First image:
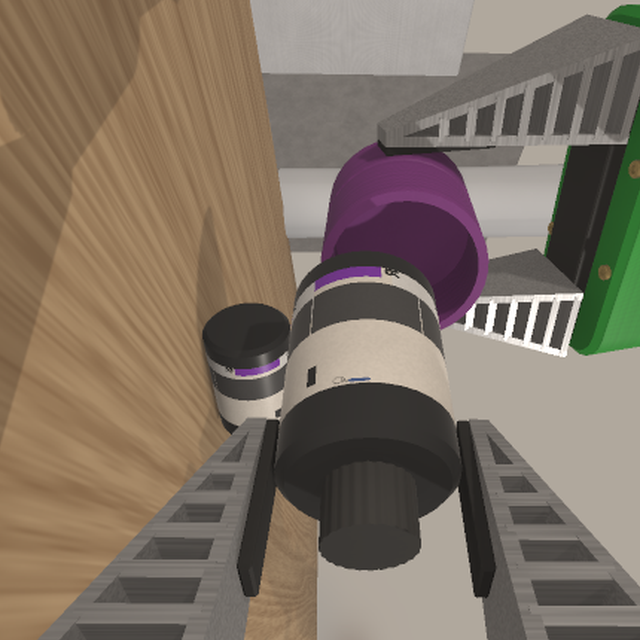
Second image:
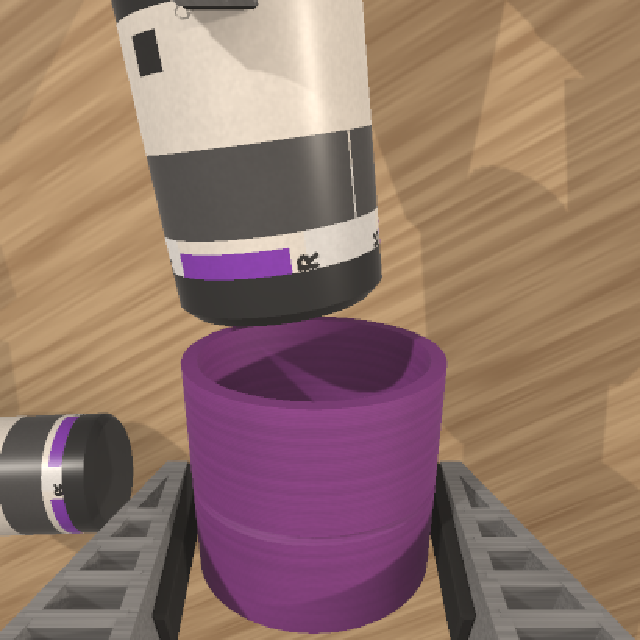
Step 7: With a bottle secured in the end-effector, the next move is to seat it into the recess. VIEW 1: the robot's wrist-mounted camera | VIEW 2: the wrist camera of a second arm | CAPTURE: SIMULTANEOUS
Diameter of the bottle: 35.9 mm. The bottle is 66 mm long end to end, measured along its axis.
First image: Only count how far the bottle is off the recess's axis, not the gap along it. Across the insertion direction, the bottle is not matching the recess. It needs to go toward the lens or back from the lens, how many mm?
Toward the lens, 5 mm.

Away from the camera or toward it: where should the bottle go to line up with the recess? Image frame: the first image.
Toward it

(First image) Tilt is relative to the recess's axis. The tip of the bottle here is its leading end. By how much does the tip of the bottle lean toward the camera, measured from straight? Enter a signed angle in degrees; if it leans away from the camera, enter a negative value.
7°

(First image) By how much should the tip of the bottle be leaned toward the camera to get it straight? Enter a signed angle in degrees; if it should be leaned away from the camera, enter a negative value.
-7°

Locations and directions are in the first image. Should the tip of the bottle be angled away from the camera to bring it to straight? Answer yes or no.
yes

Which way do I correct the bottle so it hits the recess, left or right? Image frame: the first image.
right
